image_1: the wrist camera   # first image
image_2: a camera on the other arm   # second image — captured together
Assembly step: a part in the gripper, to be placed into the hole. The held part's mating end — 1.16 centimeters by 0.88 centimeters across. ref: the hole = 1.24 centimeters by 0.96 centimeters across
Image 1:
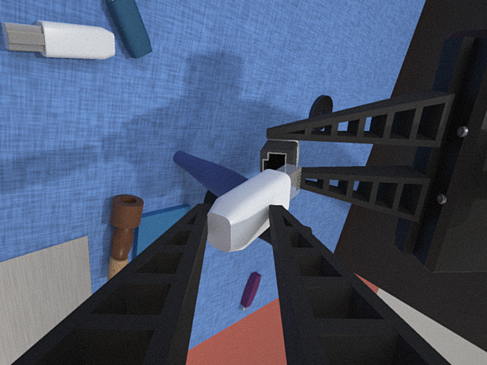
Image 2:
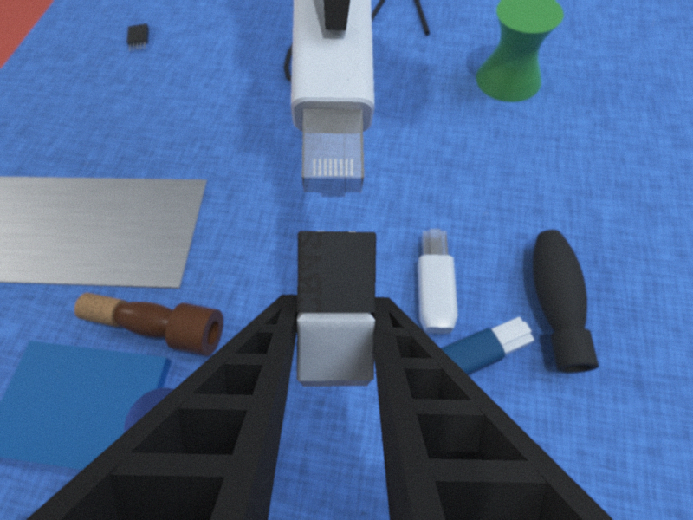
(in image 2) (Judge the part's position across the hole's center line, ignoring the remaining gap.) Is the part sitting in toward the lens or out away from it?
in
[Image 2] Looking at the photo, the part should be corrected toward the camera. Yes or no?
No
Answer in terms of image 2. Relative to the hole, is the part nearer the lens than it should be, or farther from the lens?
Nearer
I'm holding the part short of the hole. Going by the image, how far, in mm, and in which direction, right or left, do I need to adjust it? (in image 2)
1 mm, right
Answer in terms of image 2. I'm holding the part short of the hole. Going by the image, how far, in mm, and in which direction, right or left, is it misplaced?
1 mm, left
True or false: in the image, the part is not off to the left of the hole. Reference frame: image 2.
False
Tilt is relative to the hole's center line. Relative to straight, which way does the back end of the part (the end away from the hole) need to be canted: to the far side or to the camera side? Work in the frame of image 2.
Camera side
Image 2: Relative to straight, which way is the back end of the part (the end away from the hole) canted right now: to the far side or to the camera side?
Far side
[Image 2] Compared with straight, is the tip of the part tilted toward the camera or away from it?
The tip is tilted 20° toward the camera.
